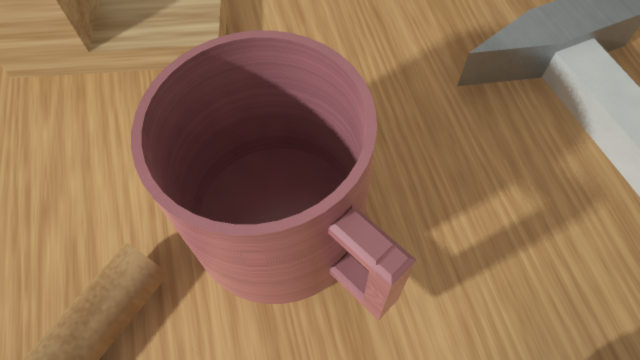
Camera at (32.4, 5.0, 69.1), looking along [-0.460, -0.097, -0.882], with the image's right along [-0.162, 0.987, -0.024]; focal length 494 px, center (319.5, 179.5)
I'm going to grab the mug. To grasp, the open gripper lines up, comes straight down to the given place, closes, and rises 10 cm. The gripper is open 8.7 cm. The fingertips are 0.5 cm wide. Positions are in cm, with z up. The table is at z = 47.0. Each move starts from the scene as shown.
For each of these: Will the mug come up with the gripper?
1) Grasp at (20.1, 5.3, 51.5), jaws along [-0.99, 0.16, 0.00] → No
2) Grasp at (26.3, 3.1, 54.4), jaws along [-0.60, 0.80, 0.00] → No
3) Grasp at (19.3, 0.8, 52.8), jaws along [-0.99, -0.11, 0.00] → Yes
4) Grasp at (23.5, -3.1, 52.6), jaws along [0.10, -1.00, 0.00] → Yes
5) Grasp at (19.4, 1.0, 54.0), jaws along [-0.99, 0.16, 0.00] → Yes
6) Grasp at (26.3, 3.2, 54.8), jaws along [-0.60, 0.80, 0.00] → No
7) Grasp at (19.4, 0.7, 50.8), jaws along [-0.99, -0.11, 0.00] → Yes
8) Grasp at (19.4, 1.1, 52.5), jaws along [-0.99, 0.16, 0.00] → Yes
